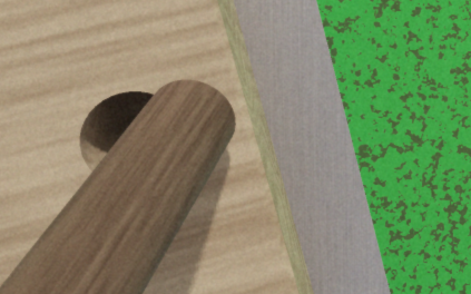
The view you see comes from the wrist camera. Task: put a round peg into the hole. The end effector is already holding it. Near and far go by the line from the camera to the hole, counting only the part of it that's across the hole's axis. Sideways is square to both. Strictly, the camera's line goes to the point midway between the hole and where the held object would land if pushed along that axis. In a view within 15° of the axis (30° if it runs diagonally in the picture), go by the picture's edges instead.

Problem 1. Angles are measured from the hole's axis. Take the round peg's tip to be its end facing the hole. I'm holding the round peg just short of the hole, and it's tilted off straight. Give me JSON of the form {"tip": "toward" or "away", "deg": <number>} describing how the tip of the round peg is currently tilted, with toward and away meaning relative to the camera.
{"tip": "toward", "deg": 18}

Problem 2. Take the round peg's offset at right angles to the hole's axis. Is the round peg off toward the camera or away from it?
toward

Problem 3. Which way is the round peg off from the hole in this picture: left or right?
right

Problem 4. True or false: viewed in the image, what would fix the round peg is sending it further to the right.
False

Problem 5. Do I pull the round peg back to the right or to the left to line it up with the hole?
left

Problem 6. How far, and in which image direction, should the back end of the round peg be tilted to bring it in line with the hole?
9° to the right
